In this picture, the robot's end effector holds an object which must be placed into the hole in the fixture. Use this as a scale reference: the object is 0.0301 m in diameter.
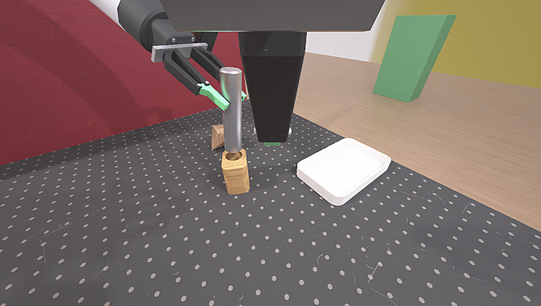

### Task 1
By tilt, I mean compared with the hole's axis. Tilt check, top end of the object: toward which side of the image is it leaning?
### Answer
Right

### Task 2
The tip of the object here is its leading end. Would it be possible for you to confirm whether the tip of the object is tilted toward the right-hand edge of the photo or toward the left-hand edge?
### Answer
It is tilted toward the left-hand edge.

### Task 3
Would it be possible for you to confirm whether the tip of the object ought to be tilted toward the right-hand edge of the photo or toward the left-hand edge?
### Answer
It ought to be tilted toward the right-hand edge.
